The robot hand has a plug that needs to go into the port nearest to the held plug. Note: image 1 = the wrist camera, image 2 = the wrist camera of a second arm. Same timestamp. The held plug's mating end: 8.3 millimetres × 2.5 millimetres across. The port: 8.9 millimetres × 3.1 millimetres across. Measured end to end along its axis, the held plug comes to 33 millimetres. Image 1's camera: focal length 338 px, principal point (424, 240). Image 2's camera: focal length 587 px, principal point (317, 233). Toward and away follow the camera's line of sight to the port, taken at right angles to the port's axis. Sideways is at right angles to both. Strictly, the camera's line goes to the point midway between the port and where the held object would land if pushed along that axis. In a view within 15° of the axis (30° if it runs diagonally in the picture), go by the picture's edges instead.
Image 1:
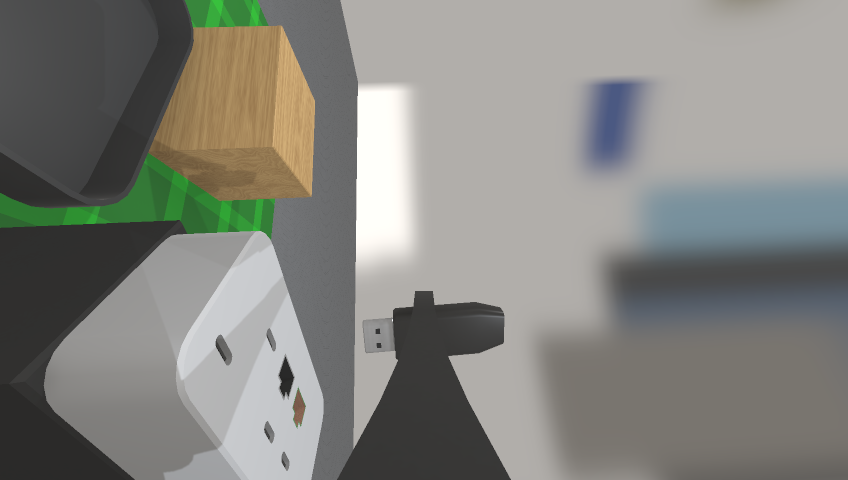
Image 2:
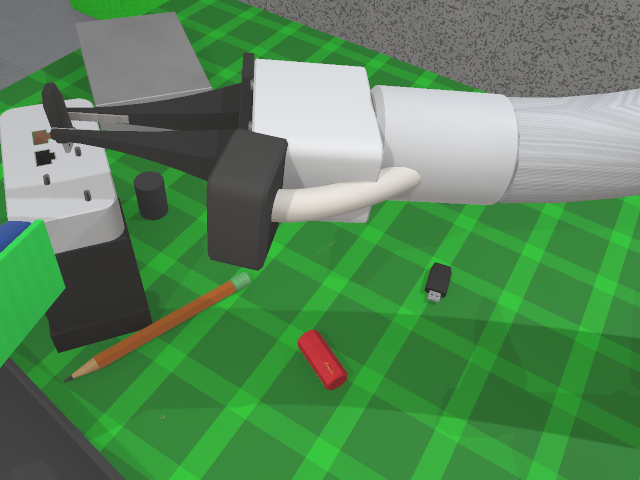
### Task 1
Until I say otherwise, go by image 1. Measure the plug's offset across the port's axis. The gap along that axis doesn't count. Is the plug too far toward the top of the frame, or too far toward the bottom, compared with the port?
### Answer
Too far toward the top
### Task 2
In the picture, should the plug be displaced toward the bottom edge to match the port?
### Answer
Yes
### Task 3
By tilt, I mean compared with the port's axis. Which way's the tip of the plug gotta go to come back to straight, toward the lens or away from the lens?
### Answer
Away
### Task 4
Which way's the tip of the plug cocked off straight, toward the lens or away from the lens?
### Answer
Toward
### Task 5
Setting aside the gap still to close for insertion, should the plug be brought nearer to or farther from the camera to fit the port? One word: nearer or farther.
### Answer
nearer
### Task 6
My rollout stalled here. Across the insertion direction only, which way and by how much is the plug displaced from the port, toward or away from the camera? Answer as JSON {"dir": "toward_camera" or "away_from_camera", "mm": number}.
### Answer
{"dir": "away_from_camera", "mm": 1.2}
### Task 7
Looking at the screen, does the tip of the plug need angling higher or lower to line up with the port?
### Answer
Higher
